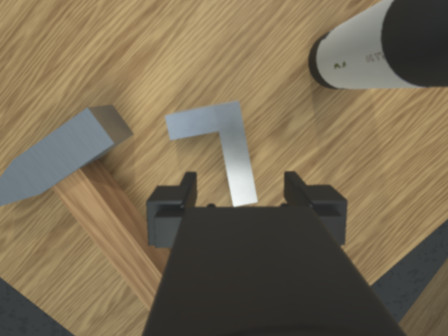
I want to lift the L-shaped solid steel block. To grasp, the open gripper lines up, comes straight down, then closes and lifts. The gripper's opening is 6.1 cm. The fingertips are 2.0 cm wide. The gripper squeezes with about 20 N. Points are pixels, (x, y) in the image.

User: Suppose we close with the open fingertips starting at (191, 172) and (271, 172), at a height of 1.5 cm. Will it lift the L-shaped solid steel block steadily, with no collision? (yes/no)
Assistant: yes
